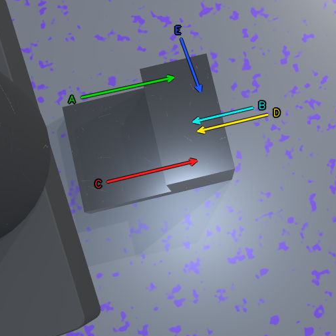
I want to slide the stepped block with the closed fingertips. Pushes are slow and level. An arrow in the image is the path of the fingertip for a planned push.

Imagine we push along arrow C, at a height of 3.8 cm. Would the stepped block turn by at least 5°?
Yes.
